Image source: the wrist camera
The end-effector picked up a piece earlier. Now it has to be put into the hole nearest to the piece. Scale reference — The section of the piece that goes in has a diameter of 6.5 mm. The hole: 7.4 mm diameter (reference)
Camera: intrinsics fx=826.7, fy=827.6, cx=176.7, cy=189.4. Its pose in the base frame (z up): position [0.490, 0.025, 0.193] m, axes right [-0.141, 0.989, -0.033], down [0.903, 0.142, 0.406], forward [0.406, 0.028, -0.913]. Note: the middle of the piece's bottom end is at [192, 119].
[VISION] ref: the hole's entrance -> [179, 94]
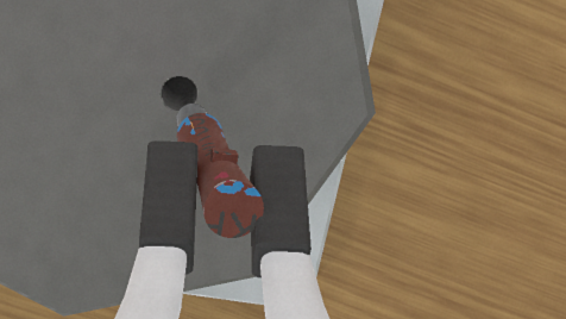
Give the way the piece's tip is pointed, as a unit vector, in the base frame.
[0.09, -0.12, -0.99]
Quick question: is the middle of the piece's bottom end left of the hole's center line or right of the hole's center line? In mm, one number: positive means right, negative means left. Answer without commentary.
3.0
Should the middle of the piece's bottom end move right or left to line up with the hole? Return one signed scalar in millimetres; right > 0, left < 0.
-3.0
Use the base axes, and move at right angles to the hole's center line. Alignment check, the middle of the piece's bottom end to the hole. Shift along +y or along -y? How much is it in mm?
-y, 3.2 mm
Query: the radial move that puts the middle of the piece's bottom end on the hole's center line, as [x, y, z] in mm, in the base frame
[-3.0, -3.2, 0.0]
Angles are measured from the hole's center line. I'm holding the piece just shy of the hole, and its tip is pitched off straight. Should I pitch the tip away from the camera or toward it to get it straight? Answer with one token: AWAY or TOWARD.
TOWARD
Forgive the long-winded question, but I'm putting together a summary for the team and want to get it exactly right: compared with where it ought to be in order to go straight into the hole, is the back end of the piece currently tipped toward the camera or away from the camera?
Toward
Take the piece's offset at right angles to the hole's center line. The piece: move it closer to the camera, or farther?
Closer
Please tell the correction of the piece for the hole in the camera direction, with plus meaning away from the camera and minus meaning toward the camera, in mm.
-3.3 mm
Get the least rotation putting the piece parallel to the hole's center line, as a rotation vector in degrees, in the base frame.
[7, 5, 0]
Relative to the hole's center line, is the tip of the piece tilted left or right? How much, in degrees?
left, 7°
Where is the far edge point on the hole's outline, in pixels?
[178, 111]
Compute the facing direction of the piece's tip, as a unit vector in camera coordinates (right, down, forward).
[-0.10, -0.33, 0.94]
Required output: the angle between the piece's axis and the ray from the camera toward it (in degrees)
16°
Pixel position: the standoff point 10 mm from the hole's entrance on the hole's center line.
[177, 109]
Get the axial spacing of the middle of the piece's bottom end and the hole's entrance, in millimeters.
5.5 mm
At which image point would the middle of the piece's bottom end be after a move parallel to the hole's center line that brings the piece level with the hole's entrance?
[192, 110]
